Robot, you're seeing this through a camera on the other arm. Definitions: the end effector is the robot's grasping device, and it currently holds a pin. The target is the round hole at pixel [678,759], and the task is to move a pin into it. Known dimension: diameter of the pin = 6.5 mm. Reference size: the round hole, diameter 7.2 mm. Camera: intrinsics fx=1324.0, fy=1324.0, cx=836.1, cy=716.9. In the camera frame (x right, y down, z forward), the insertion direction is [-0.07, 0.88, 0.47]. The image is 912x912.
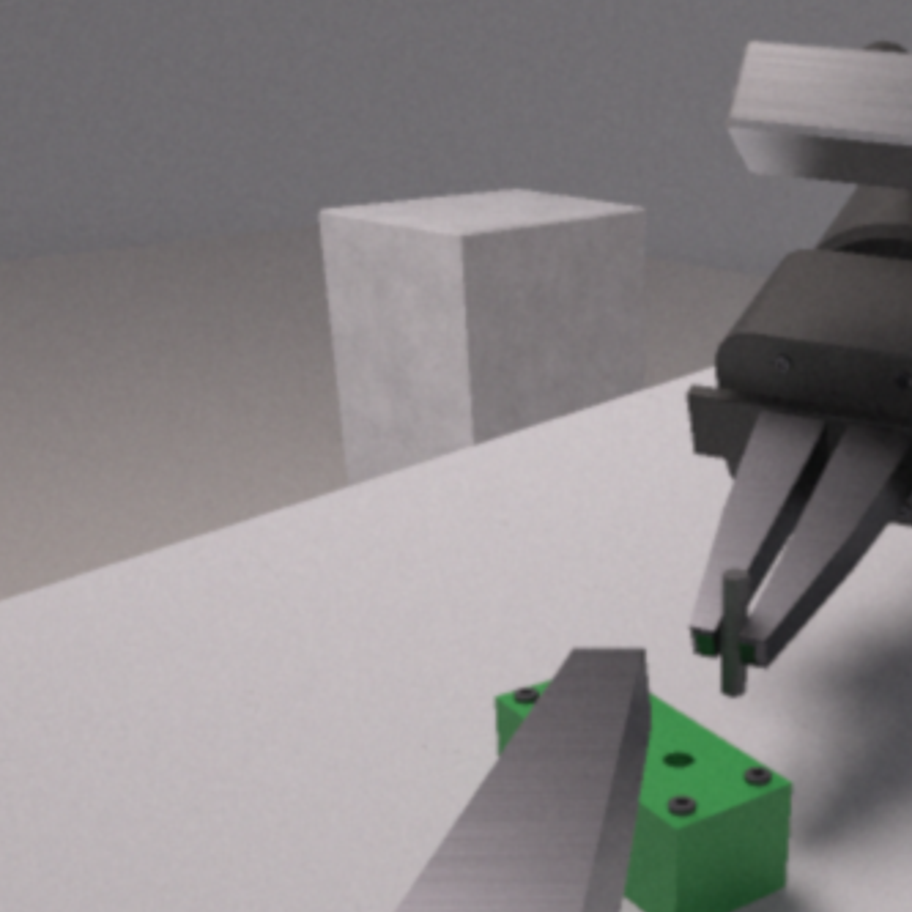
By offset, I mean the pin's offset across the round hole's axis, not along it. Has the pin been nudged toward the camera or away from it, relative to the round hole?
Away from it

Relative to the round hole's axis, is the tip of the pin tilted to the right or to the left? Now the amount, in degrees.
0.7° right

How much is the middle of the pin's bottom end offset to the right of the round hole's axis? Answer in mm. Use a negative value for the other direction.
12.3

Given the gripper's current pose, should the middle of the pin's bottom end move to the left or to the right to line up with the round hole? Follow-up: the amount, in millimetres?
12.3 mm left

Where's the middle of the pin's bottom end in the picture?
(733, 692)

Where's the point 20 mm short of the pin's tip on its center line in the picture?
(734, 618)

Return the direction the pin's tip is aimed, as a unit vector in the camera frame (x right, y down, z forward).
[-0.06, 0.86, 0.50]

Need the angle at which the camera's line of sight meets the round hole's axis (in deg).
60.0

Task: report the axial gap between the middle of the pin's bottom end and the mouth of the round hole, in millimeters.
2.7

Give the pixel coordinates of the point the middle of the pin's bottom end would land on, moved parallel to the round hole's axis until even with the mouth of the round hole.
(732, 702)

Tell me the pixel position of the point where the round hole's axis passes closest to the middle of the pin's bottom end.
(679, 749)
